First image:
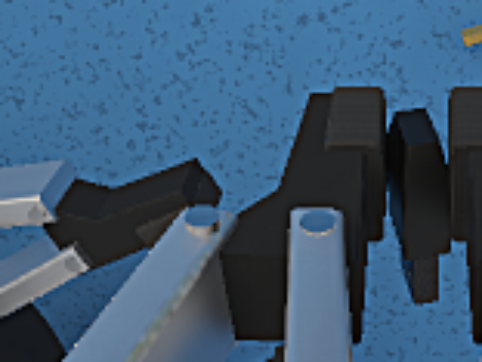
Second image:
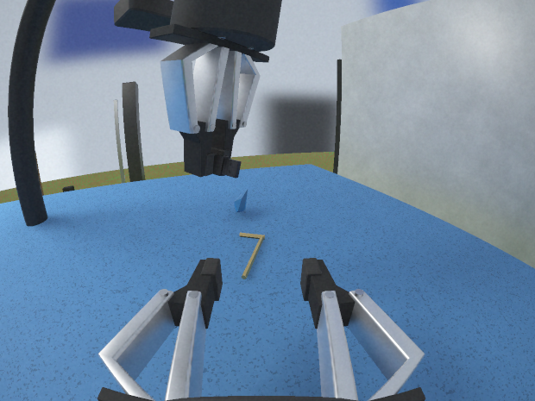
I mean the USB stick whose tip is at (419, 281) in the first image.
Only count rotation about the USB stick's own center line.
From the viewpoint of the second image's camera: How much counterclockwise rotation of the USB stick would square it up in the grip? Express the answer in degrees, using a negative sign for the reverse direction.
13
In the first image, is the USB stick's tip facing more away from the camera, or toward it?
away
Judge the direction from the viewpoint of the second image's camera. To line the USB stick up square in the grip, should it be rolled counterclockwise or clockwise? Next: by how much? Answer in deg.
counterclockwise, 13°
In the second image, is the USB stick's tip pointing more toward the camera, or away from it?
toward
